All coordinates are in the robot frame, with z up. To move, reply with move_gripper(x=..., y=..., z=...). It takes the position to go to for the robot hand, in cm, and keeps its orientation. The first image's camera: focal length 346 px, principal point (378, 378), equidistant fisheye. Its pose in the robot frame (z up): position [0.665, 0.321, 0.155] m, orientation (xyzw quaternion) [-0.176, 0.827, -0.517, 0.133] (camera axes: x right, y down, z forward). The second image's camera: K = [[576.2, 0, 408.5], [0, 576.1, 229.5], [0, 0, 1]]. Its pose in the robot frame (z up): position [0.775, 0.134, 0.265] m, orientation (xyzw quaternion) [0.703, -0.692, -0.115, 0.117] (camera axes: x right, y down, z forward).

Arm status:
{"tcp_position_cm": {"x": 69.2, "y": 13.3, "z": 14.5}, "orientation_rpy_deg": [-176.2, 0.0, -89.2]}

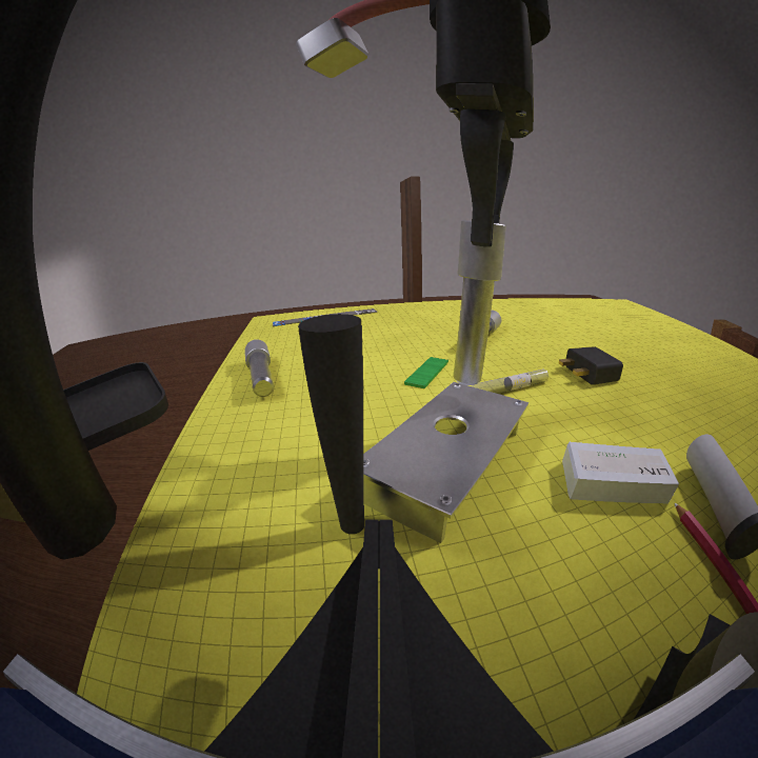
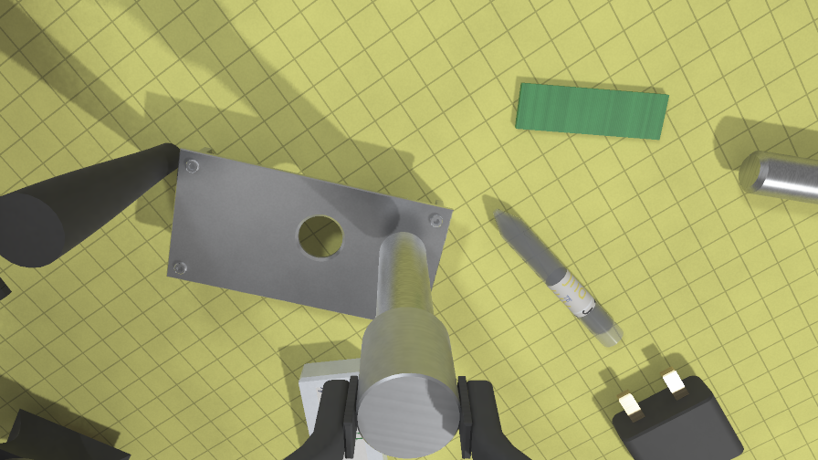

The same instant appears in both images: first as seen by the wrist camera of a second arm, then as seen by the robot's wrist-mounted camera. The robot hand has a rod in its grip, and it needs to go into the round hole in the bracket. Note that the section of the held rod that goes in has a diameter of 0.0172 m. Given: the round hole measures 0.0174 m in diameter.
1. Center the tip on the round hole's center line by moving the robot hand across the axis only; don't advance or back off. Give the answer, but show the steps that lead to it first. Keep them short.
Now at {"x": 69.2, "y": 13.3, "z": 14.5}
Move by {"x": 0.1, "y": 3.2, "z": 0.0}
x: 69.2 + 0.1 = 69.3
y: 13.3 + 3.2 = 16.5
z: 14.5 + 0.0 = 14.5
Final answer: move_gripper(x=69.3, y=16.5, z=14.5)

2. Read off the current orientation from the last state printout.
[-176.2, 0.0, -89.2]
